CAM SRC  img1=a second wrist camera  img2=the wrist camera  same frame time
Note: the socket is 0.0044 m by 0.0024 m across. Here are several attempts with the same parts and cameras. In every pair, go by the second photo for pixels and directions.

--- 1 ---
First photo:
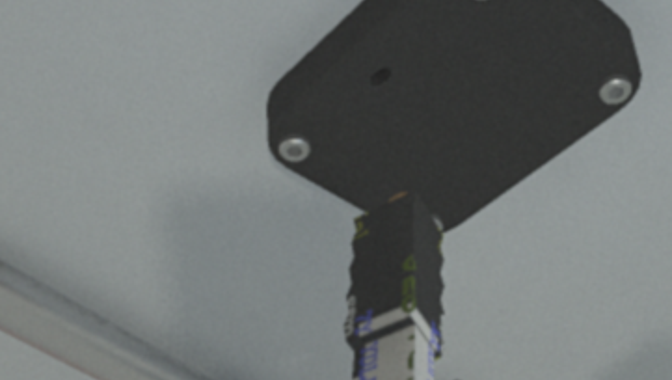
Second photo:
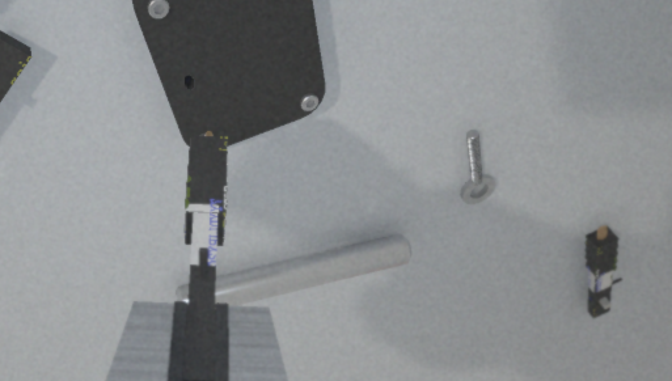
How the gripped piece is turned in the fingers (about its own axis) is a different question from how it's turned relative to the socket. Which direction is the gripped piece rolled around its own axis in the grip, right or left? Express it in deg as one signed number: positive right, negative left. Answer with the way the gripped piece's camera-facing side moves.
0
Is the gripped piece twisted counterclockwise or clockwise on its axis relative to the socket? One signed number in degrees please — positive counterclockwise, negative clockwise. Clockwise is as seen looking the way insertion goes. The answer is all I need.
-18
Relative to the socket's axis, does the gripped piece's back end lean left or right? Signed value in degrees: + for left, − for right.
14
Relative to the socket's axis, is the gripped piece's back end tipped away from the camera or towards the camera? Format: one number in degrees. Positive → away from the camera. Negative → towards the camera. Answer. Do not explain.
-8
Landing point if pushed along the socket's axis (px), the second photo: x=183, y=75

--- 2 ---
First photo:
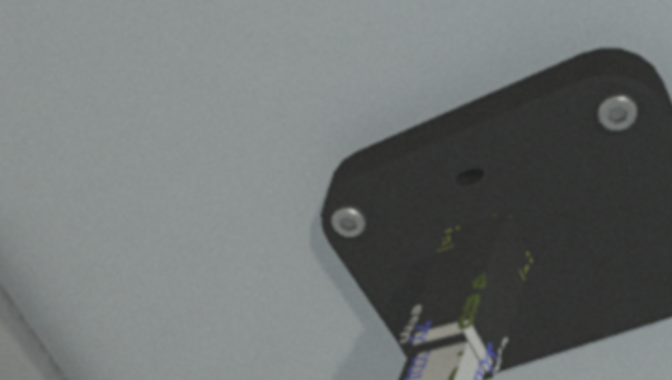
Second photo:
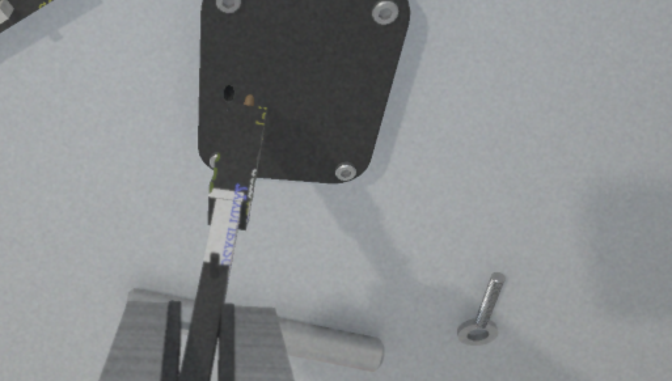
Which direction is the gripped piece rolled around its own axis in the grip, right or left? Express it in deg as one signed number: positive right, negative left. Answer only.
0
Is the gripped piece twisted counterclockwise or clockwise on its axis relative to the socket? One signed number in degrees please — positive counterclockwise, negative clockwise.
-1
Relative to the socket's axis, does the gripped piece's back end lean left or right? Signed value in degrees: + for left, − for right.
4
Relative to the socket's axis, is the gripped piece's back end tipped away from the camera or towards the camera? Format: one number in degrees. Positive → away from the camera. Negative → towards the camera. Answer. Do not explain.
6
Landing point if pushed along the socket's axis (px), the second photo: x=250, y=85
